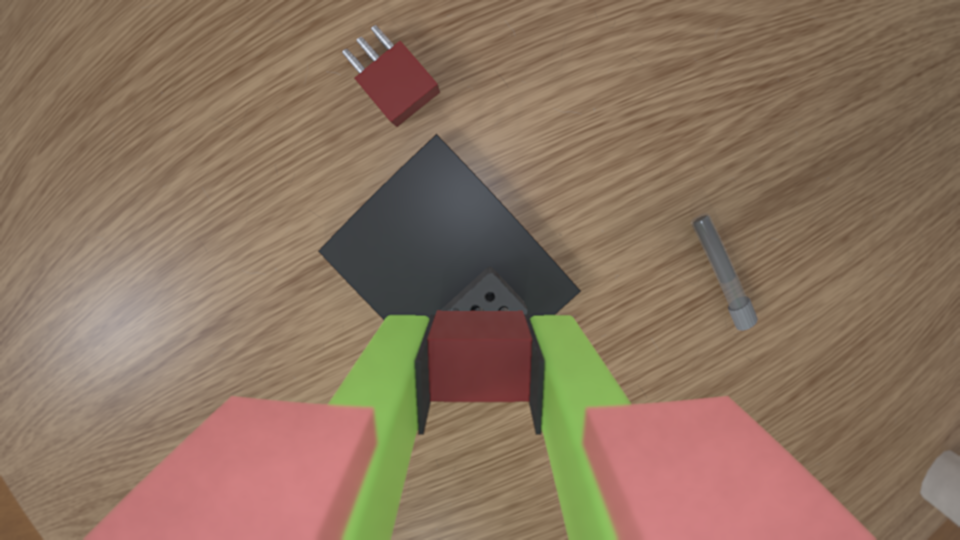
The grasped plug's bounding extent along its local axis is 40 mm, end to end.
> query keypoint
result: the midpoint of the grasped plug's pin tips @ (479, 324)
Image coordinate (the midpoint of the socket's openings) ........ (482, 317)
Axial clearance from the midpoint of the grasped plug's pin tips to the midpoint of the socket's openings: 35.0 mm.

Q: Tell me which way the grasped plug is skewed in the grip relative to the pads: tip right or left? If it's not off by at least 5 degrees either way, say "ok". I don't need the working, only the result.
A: ok

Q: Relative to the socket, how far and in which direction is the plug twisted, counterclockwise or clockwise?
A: It's twisted 43° clockwise.

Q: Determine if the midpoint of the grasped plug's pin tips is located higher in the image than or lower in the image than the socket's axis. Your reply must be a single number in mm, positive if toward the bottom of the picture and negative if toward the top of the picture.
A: -7.5

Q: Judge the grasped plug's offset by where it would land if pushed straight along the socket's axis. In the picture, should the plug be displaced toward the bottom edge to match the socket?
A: Yes

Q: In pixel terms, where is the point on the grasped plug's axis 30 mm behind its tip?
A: (479, 357)

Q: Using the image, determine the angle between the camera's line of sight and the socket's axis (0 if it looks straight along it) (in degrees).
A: 16 degrees

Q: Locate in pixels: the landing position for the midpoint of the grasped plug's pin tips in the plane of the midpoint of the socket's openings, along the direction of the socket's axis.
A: (478, 299)
